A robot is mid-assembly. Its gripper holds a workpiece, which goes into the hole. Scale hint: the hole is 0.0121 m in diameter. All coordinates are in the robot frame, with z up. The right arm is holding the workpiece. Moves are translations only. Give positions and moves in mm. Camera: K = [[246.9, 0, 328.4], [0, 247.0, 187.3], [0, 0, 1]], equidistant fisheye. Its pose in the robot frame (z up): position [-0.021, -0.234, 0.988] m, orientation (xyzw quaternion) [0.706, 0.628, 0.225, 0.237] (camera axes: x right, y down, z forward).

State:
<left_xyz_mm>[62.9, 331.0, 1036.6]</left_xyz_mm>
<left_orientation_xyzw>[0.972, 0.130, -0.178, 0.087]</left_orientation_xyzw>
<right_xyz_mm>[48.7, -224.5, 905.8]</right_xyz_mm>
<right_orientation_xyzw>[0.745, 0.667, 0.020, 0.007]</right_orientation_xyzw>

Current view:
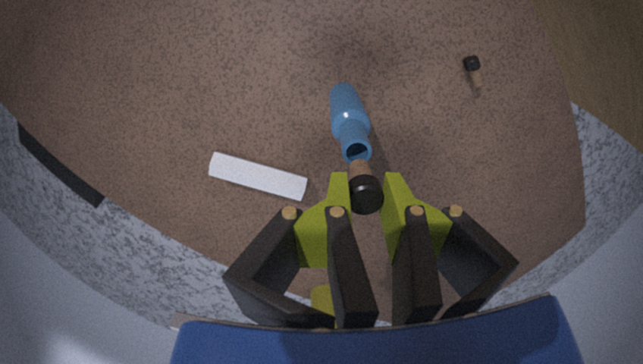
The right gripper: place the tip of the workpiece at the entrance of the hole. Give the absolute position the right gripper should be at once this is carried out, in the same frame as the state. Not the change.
[45.7, -224.3, 895.5]
